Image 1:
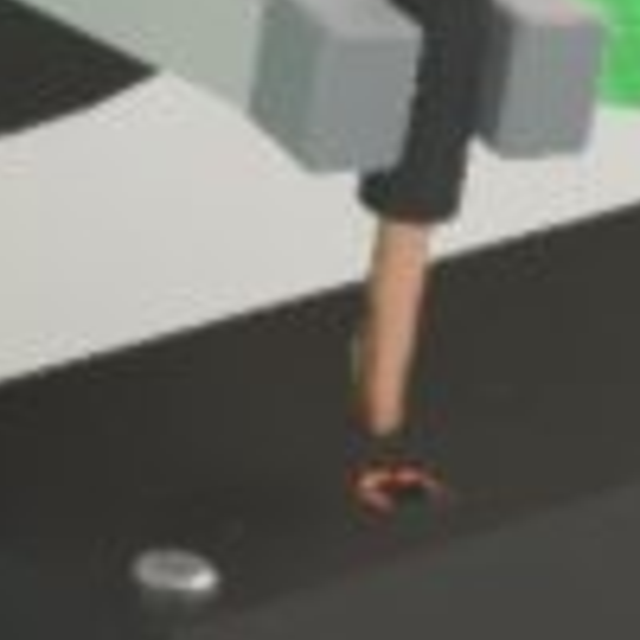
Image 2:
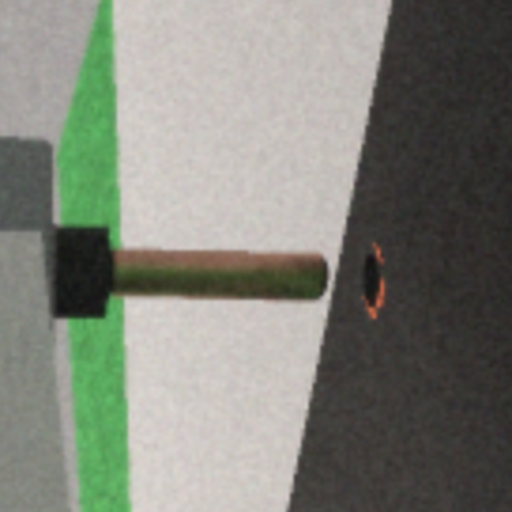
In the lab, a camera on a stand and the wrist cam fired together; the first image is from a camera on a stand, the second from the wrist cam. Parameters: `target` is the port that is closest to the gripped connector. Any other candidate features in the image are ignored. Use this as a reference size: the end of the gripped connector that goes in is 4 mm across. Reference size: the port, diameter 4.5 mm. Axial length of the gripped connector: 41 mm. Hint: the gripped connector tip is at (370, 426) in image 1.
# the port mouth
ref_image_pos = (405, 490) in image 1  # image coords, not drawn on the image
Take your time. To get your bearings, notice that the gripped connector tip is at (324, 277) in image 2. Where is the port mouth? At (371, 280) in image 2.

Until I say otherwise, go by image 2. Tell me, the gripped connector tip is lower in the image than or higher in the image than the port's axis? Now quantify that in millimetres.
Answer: Higher, 0.4 mm

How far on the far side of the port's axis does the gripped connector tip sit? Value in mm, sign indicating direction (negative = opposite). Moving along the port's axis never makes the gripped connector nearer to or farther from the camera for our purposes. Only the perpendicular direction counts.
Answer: -3.1

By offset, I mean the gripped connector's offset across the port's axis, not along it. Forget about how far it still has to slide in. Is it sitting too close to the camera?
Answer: Yes

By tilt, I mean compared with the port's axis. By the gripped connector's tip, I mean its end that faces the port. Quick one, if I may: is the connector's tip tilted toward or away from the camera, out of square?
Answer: Toward

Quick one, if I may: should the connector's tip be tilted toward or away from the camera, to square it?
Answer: Away

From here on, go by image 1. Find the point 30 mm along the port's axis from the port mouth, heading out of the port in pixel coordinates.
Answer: (448, 105)

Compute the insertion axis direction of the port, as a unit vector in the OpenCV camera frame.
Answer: [-0.11, 0.95, 0.29]

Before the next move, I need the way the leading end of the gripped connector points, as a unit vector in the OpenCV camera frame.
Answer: [-0.16, 0.92, 0.36]

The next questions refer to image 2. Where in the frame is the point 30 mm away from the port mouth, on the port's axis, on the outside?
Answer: (18, 297)

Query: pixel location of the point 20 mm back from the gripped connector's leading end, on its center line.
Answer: (81, 271)

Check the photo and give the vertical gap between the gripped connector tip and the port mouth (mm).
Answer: 4.9 mm

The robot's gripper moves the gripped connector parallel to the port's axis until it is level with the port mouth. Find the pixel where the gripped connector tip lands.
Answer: (383, 274)

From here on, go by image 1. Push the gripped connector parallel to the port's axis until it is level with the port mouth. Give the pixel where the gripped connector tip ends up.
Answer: (363, 487)

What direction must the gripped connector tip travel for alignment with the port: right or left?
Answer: Right

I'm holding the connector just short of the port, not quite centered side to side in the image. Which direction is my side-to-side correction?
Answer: Rightward.
